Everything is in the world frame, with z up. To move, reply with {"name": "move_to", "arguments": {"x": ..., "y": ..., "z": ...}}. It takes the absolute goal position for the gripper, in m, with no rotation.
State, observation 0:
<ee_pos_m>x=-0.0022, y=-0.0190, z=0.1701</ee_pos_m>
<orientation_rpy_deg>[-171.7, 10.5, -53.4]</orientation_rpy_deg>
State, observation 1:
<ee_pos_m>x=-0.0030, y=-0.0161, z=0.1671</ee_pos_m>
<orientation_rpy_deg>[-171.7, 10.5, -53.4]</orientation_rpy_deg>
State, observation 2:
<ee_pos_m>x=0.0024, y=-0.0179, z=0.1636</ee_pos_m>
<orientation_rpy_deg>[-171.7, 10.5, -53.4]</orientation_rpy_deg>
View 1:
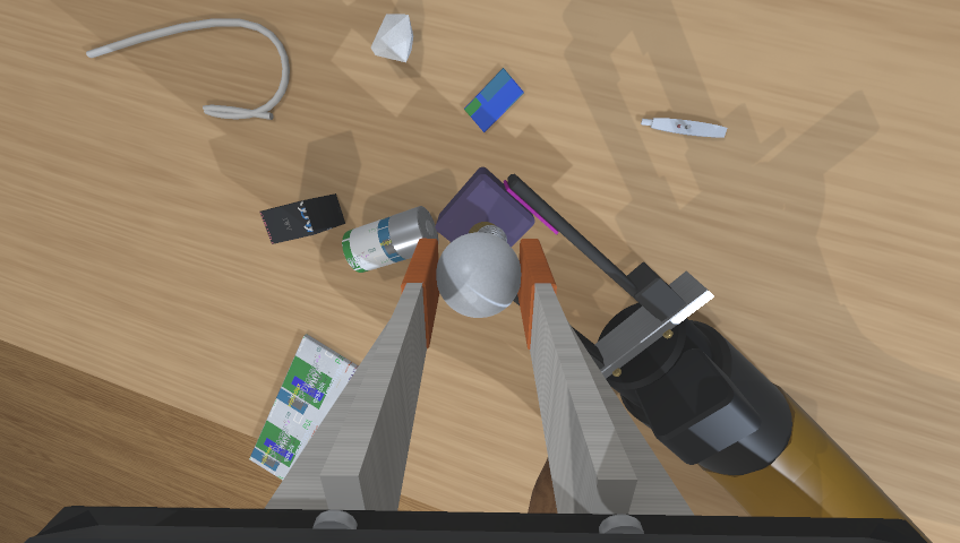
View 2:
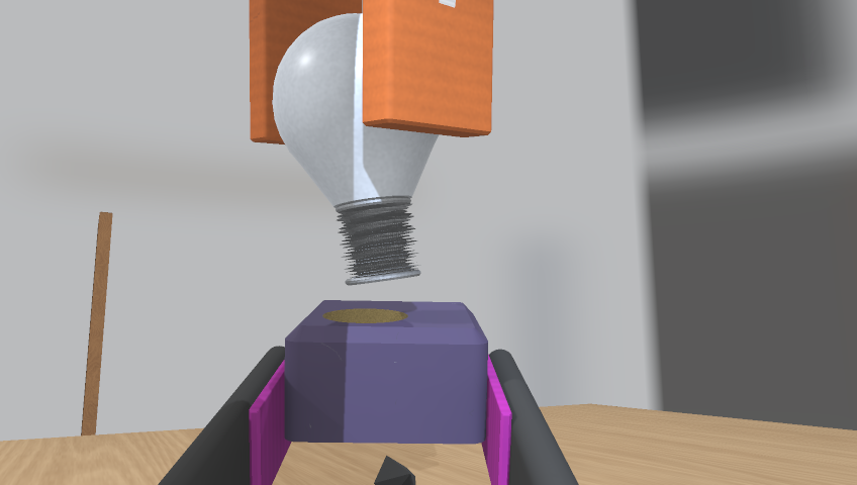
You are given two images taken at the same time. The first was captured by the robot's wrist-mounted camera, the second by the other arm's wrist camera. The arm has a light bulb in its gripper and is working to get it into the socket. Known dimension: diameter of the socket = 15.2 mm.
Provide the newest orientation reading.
[-171.7, 10.5, -53.4]
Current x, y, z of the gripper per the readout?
x=0.0024, y=-0.0179, z=0.1636
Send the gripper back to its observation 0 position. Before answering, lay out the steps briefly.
Now at x=0.0024, y=-0.0179, z=0.1636
Move by x=-0.0046, y=-0.0011, z=0.0065
x: 0.0024 - 0.0046 = -0.0022
y: -0.0179 - 0.0011 = -0.0190
z: 0.1636 + 0.0065 = 0.1701
=> {"name": "move_to", "arguments": {"x": -0.0022, "y": -0.0190, "z": 0.1701}}
